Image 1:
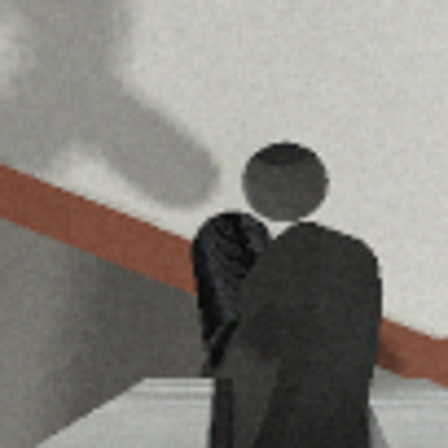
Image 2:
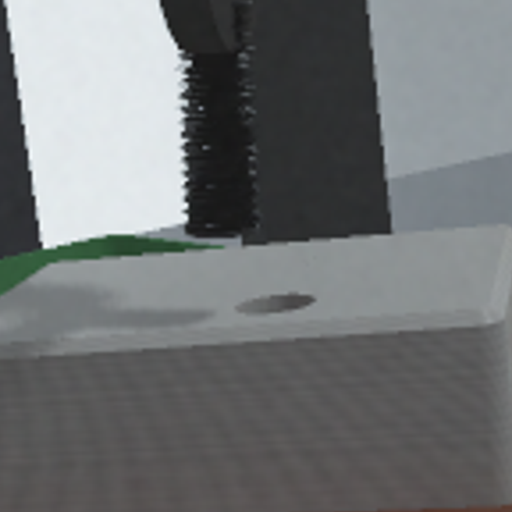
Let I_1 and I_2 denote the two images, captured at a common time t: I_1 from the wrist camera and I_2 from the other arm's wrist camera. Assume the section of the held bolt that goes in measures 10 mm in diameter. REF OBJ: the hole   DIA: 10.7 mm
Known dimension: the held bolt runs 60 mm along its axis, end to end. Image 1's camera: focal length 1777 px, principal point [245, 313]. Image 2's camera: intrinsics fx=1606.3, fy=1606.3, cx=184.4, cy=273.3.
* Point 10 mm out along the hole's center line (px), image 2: [265, 228]
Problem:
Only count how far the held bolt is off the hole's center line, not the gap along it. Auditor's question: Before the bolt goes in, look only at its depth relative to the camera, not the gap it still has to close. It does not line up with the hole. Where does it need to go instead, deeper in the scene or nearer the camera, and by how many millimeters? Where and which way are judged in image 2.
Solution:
Deeper in the scene, 5 mm
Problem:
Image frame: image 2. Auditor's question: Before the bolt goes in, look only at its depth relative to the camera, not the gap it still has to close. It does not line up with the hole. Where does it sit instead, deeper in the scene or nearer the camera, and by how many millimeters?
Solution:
Nearer the camera, 5 mm
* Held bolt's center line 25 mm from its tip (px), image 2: [213, 30]
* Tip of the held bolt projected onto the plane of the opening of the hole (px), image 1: [232, 212]
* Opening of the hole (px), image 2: [275, 304]
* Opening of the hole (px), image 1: [284, 182]
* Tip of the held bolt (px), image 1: [232, 247]
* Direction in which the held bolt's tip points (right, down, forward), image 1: [-0.09, -0.43, 0.90]
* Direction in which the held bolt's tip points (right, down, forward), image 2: [0.05, 0.98, 0.18]
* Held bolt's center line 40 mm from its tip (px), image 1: [264, 408]
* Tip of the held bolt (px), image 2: [222, 232]
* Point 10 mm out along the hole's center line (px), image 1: [286, 213]
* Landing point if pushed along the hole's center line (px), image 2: [233, 317]
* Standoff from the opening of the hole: 11 mm
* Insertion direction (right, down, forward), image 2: [0.13, 0.97, 0.19]
